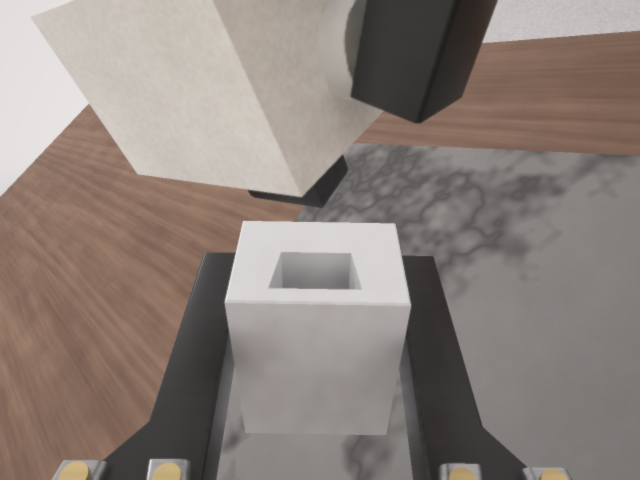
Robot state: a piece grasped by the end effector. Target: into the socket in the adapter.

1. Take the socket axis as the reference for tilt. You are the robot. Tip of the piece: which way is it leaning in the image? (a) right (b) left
a
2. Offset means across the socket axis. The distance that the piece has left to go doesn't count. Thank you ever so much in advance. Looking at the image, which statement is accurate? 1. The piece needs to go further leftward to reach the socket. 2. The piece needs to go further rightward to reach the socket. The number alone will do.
2
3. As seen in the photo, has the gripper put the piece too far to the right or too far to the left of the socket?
It has put it too far to the left.
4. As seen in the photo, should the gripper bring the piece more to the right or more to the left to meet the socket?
It should bring it more to the right.
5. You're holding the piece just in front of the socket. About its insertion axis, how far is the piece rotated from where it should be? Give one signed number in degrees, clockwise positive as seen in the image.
+36°
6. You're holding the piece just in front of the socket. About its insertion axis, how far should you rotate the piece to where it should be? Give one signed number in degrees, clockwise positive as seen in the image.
-36°
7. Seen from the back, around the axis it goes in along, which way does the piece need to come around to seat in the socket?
Counterclockwise
